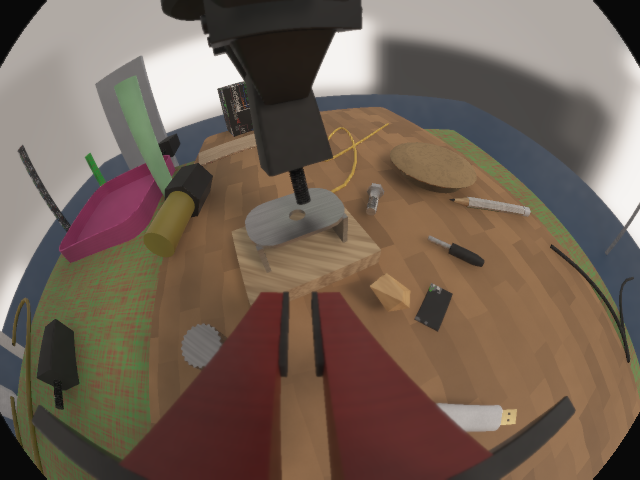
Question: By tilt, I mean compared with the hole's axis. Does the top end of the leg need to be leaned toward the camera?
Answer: Yes

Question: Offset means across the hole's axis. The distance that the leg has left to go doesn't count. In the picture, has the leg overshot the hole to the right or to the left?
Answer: It has overshot to the right.

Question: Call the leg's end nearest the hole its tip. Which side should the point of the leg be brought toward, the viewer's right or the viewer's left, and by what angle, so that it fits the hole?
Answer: The viewer's left, 5°

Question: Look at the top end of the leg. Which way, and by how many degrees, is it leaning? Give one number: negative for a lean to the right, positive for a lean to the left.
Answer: +5°

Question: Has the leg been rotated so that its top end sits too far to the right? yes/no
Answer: no
